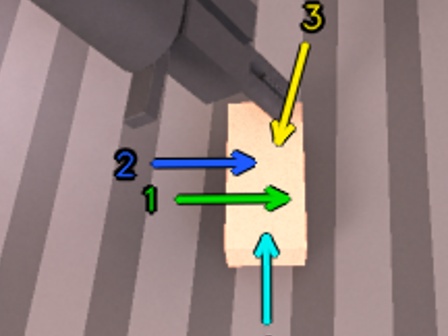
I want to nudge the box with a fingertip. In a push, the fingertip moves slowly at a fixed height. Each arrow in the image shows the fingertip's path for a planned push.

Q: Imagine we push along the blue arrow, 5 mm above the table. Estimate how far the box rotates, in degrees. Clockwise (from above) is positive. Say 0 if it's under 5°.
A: 16
